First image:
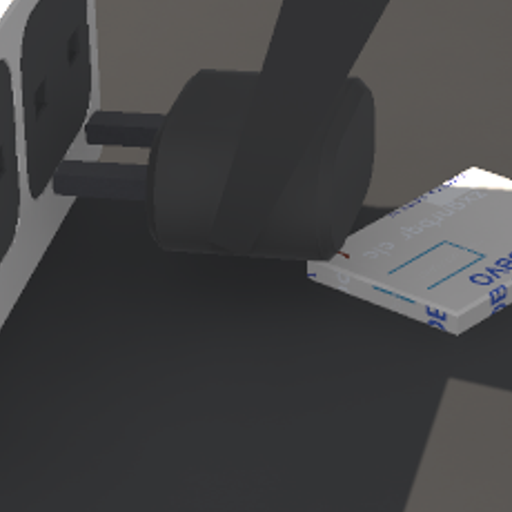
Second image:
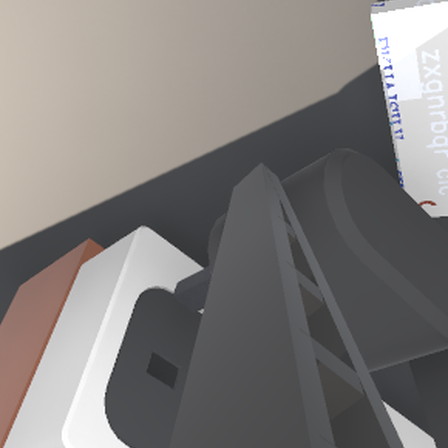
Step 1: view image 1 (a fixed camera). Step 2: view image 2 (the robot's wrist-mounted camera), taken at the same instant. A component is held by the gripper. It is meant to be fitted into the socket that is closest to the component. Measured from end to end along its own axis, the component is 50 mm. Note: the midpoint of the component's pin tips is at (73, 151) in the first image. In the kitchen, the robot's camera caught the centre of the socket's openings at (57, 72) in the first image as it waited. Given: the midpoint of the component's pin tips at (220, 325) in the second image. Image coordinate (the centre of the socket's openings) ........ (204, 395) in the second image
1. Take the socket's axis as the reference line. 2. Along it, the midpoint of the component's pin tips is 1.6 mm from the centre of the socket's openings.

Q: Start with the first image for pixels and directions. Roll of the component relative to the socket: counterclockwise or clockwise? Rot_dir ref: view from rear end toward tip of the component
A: clockwise
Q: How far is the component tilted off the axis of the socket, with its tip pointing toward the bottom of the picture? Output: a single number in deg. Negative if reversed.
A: 0
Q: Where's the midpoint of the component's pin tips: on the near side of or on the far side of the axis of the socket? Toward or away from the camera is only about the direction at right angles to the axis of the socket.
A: far side
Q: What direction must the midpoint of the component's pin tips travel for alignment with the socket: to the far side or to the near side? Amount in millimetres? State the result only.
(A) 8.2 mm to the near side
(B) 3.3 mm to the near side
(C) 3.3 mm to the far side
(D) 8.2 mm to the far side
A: A
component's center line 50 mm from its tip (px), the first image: (351, 168)
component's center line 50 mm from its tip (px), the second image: (413, 243)
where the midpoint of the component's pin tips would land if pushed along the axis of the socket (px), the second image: (215, 327)
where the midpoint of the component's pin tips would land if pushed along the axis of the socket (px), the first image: (64, 151)
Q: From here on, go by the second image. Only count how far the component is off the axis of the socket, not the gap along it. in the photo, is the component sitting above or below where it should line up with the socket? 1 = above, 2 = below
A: 1
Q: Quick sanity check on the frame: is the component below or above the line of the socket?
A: Above
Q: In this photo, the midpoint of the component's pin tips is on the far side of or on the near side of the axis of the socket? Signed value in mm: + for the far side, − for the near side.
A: 10.5
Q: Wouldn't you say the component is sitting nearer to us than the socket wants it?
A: No
